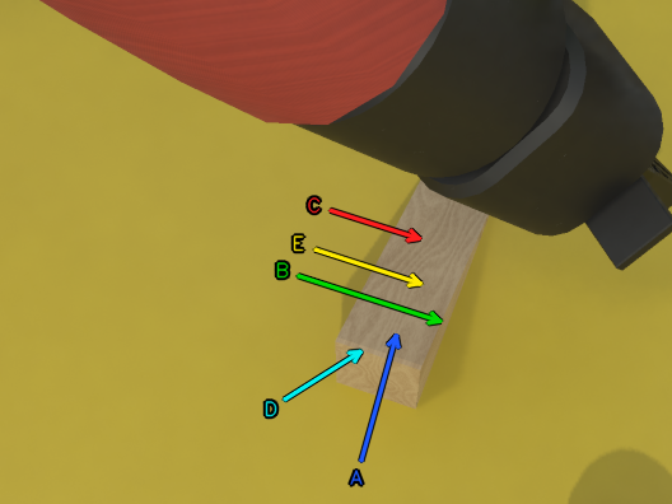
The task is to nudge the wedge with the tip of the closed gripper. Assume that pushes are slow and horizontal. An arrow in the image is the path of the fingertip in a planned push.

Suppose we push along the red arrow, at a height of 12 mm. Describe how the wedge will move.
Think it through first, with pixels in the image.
The push goes from (331, 210) to (419, 238).
In the image, it goes mostly right.
The center of mass is at (408, 303).
The push's line passes above the center of mass.
Pushing right, above the center of mass, turns it clockwise.
Answer: It slides, and turns clockwise by about 15° (seen from above).
